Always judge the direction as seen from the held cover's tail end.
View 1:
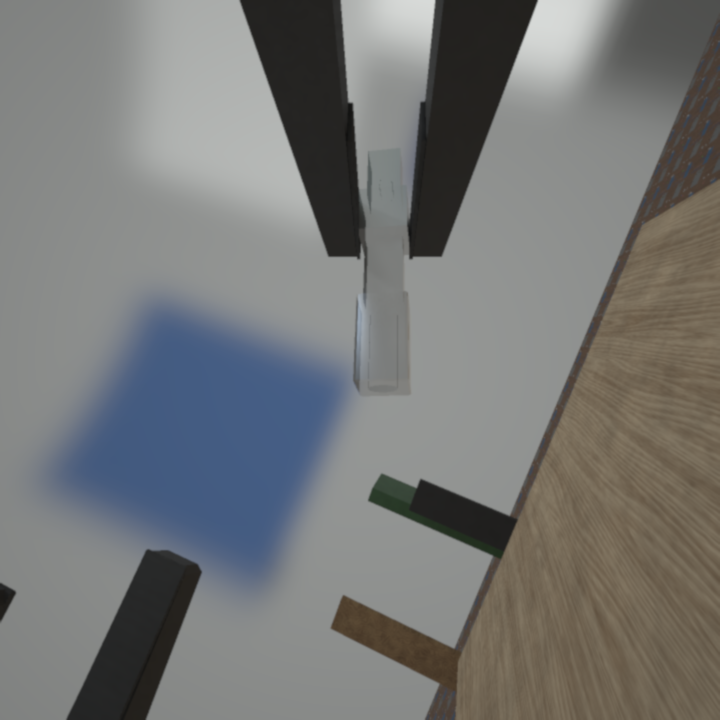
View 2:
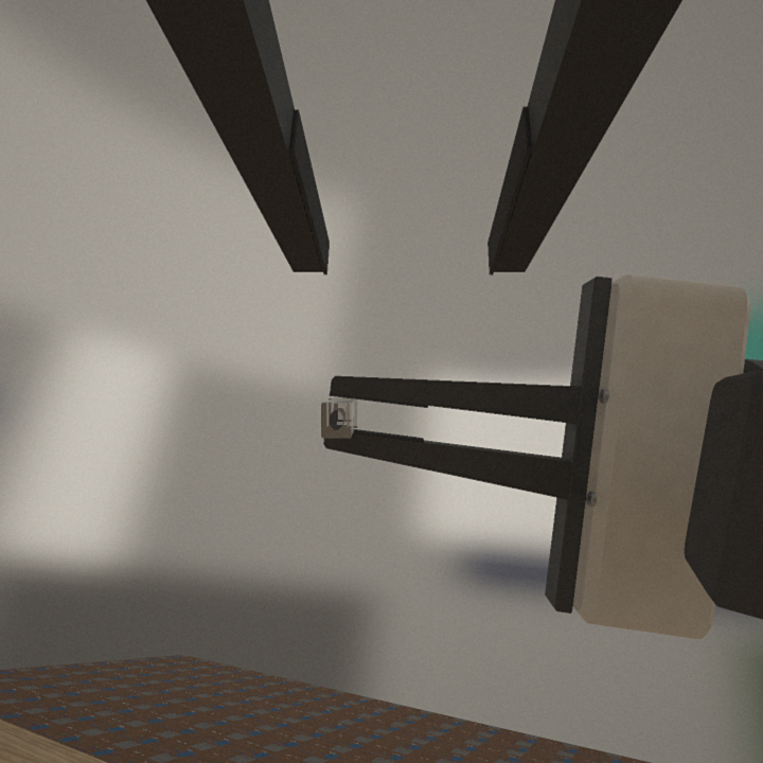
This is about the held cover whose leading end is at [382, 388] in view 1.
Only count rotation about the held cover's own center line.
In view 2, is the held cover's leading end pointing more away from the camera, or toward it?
Toward

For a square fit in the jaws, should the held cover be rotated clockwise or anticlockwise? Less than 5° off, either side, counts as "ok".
Anticlockwise
